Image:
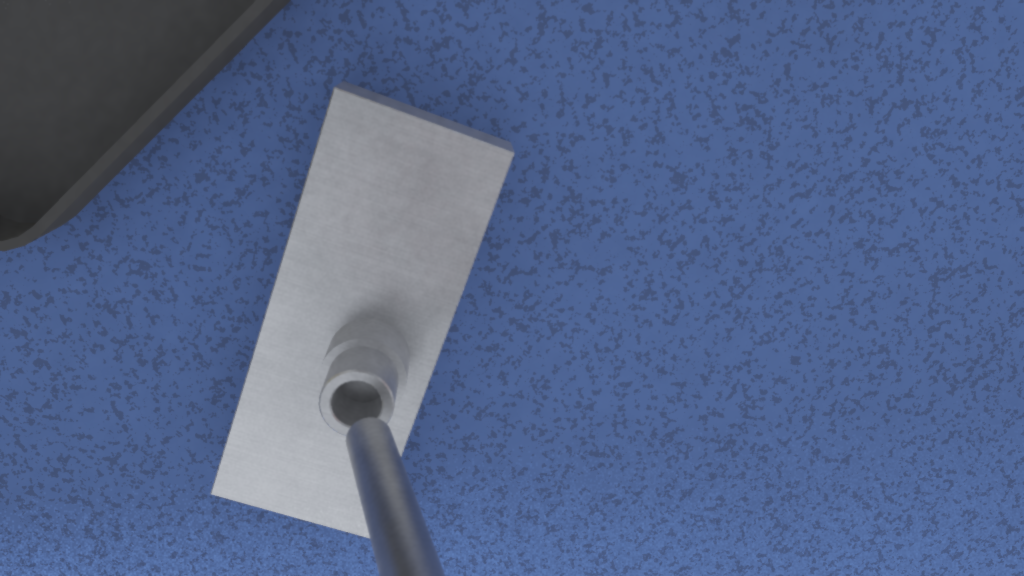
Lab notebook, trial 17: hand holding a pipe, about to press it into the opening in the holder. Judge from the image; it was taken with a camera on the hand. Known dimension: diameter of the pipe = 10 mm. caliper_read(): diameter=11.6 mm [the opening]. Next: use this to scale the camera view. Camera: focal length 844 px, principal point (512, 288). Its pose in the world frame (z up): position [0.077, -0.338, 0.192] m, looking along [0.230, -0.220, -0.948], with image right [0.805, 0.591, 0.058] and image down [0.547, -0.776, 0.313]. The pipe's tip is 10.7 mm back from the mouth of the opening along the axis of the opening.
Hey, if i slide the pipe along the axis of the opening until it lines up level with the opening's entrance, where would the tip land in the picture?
(373, 415)
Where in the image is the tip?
(368, 438)
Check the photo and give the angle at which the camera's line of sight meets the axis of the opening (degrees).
27
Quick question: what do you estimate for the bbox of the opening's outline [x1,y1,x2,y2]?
[330, 381, 381, 427]
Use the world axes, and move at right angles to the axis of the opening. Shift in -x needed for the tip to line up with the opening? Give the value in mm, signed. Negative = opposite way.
+5
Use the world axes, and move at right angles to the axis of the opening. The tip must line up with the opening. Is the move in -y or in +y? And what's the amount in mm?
0 mm
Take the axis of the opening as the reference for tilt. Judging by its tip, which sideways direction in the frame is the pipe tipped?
Left
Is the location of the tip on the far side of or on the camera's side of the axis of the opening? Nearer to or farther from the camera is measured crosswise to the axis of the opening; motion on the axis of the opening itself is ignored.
far side
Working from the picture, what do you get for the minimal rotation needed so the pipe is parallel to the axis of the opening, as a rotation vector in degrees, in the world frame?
[9, -11, 0]
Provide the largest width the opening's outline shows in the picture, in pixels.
51
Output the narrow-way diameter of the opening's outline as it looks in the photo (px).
46
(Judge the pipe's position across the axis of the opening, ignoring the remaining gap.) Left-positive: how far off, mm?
-4 mm
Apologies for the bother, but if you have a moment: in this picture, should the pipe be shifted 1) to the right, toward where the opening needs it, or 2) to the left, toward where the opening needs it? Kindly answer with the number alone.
2
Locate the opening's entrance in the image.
(356, 404)
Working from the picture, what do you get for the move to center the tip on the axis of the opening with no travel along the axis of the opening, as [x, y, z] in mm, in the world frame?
[-4.8, 0.1, 0.0]
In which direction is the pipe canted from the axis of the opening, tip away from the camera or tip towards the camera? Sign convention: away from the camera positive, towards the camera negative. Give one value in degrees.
+5
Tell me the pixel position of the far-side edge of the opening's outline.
(351, 427)
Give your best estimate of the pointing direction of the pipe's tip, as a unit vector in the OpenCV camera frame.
[-0.30, -0.28, 0.91]
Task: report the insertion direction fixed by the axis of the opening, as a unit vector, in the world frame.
[0.00, 0.00, -1.00]
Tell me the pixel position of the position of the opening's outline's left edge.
(331, 399)
